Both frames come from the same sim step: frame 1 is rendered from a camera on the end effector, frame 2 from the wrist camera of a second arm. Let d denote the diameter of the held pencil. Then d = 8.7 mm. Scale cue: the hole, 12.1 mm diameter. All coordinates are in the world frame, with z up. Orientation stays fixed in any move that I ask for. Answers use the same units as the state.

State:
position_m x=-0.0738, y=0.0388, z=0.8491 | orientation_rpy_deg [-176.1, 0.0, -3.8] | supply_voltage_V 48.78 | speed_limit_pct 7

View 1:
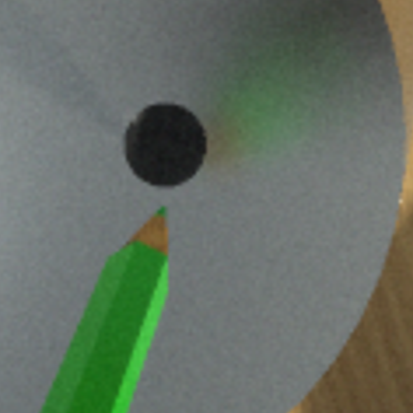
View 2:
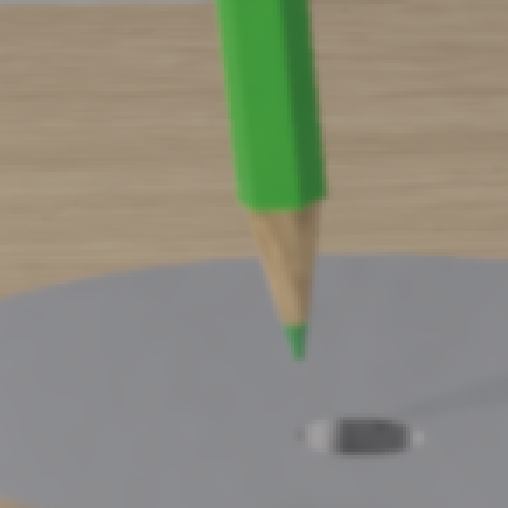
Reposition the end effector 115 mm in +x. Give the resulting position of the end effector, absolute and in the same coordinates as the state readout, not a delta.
x=0.0412, y=0.0388, z=0.8491
